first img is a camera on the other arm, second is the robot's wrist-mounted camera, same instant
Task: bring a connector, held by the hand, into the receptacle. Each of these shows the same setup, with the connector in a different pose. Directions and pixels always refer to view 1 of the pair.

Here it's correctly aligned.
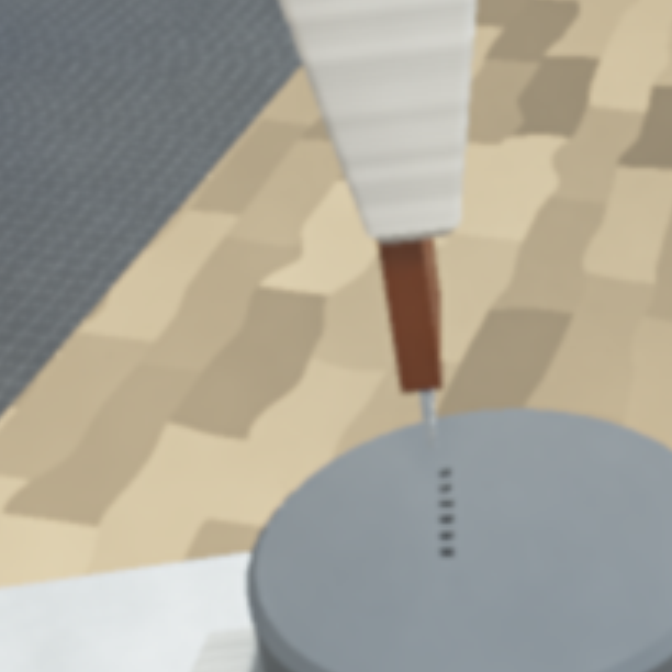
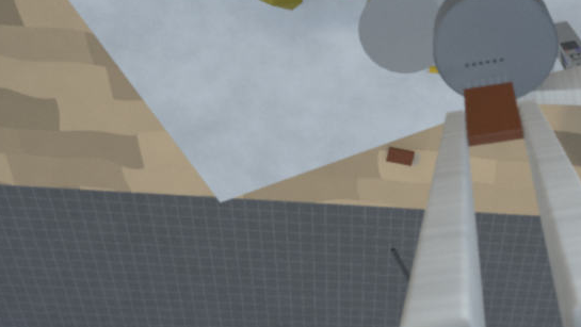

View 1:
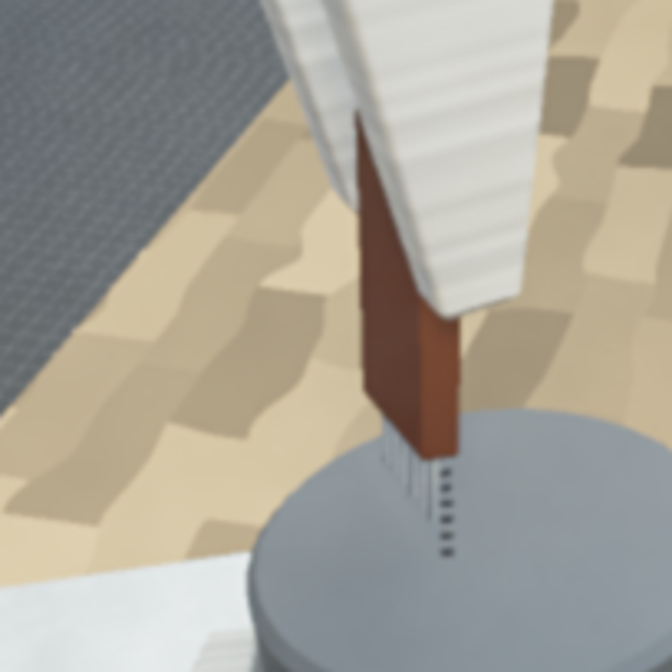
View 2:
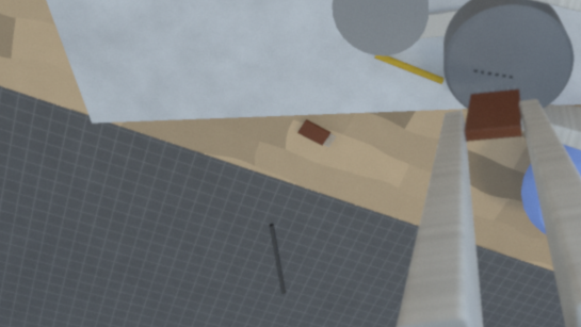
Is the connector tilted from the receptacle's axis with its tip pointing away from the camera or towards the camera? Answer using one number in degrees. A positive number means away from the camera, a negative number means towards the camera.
-8
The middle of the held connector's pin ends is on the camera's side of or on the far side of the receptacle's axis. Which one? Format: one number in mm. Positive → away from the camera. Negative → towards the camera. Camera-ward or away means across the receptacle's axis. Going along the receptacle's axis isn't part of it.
-1.1
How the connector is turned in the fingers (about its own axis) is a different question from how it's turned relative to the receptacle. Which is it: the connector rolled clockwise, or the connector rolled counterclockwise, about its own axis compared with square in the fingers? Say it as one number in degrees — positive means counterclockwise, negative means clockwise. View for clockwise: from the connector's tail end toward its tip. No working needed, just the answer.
0
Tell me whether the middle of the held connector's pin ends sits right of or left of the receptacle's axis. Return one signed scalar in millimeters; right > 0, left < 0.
-3.1

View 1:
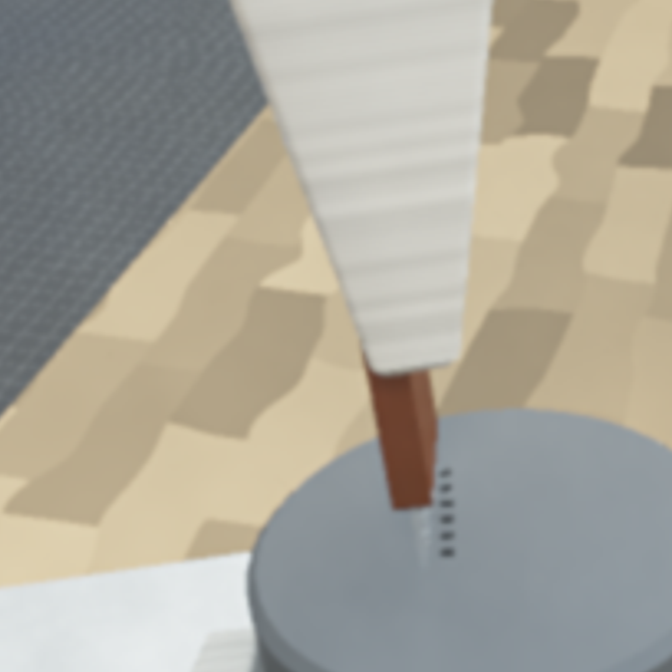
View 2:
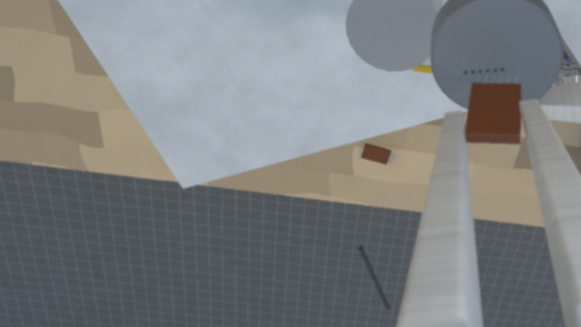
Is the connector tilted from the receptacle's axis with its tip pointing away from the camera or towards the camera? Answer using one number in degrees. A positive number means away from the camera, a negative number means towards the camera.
-8
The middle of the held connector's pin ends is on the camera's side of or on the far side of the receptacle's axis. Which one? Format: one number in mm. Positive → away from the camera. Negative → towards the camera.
-4.3
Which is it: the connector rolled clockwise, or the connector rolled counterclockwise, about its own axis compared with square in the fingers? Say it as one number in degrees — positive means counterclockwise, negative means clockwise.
-6
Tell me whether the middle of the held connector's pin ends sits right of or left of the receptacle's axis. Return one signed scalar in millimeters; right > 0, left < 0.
-1.9

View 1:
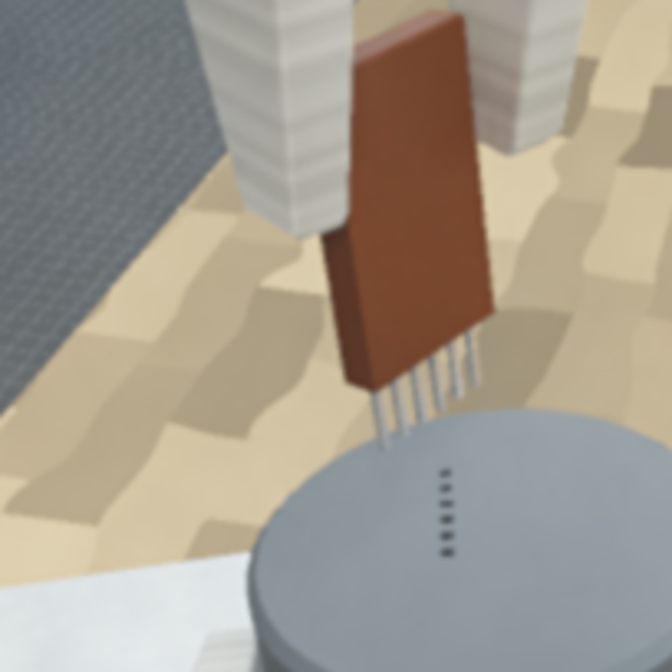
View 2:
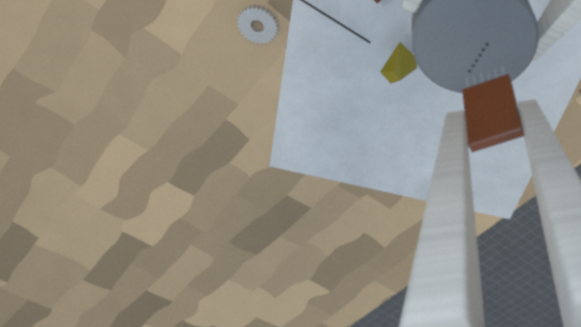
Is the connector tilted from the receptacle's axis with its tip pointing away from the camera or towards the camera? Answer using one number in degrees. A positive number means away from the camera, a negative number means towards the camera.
-2
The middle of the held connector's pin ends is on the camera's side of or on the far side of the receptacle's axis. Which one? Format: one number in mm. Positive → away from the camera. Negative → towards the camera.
-1.6
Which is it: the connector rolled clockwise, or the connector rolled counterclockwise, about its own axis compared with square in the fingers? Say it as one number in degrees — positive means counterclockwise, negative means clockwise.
12
